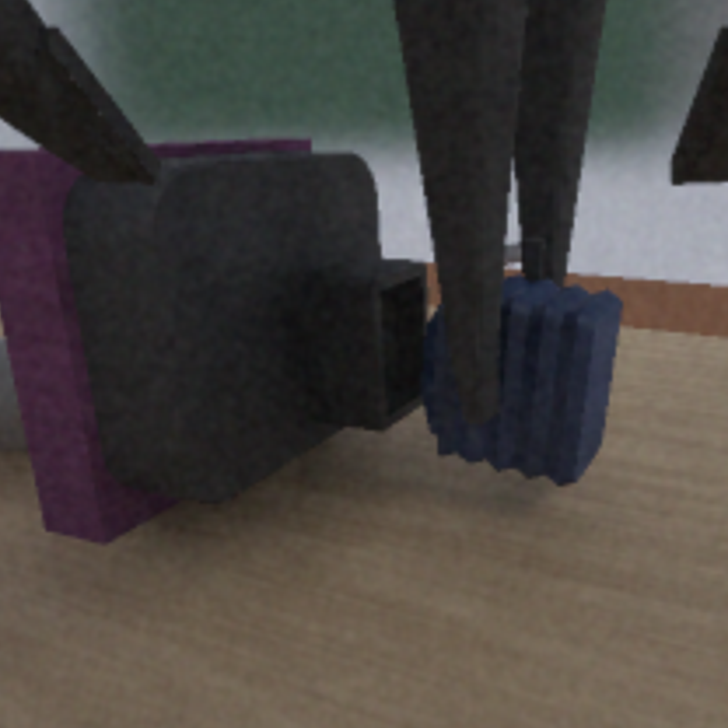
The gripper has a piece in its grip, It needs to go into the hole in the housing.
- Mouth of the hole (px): [404, 344]
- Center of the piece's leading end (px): [433, 355]
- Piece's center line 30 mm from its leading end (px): [564, 382]
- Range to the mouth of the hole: 19.0 cm
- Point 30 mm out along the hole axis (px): [526, 357]
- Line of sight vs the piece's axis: 66.9°
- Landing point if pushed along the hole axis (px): [387, 349]

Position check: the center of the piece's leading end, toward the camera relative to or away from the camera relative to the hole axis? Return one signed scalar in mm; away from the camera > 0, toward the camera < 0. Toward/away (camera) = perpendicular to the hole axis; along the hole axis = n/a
-7.8

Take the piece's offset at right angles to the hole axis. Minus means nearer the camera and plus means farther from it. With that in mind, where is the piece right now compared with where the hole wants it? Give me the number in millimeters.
-7.8 mm

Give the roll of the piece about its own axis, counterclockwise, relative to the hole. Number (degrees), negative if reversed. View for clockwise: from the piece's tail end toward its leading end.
0.0

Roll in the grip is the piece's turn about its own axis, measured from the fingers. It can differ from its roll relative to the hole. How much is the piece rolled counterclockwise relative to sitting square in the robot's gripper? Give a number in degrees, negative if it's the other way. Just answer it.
0.0

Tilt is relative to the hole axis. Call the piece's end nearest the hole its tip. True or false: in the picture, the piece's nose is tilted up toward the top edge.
True

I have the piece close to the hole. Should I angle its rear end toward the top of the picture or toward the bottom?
Top
